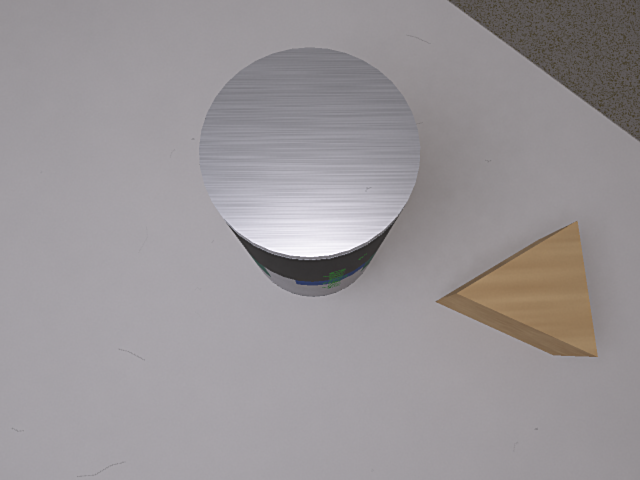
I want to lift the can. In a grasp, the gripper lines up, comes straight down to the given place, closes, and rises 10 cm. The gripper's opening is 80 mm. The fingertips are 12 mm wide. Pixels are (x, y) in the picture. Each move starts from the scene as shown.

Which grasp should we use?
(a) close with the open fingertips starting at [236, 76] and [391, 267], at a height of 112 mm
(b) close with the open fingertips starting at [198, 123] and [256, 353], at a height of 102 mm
(a)
